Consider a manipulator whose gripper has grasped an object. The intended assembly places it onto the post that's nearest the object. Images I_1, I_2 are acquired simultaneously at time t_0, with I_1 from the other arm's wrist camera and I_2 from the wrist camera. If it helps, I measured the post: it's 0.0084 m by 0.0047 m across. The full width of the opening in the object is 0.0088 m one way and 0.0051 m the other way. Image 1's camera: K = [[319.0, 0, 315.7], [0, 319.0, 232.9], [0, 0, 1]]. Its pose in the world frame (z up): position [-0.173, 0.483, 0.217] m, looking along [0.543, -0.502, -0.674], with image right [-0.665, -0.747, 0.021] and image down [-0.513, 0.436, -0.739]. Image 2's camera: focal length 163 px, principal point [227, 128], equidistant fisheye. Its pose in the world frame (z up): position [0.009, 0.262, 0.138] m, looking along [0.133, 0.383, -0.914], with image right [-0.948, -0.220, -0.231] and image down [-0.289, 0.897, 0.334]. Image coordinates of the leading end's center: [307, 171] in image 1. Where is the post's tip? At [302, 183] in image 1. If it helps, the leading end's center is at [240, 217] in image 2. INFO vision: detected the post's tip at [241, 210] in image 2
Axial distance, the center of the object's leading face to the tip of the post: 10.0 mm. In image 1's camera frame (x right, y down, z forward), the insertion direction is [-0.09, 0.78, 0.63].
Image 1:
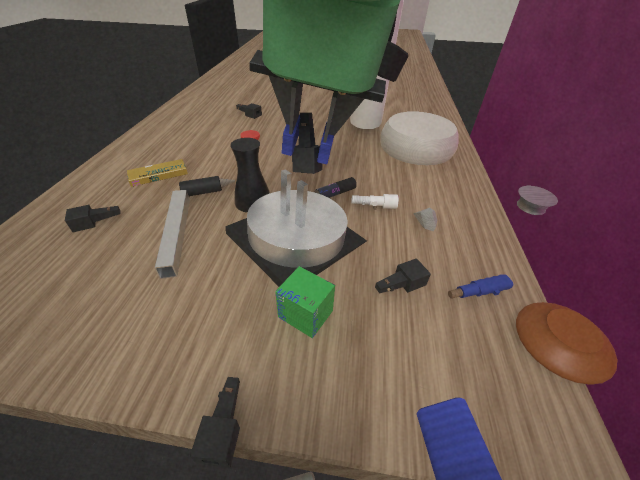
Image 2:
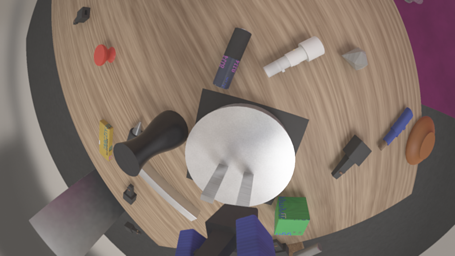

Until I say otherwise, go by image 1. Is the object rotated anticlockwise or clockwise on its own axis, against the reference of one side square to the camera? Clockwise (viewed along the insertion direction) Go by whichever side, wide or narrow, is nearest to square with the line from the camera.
clockwise
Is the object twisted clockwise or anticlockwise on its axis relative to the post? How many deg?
anticlockwise, 23 degrees
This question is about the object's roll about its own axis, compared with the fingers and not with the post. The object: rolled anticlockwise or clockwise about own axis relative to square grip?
clockwise
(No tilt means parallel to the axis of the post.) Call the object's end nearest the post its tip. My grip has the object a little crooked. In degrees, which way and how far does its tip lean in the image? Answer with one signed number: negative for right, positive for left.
-6°
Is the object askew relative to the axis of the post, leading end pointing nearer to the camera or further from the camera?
nearer
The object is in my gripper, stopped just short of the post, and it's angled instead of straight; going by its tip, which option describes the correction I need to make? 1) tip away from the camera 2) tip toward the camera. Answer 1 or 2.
1
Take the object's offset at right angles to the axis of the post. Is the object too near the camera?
No
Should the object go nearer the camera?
Yes
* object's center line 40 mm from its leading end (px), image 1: [306, 118]
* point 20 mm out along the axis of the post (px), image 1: [304, 160]
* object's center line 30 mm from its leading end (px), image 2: [214, 252]
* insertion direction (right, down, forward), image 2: [0.21, -0.25, 0.94]
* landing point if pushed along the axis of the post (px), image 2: [243, 206]
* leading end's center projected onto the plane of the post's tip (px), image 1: [306, 181]
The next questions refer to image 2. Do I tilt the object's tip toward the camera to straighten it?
Yes.
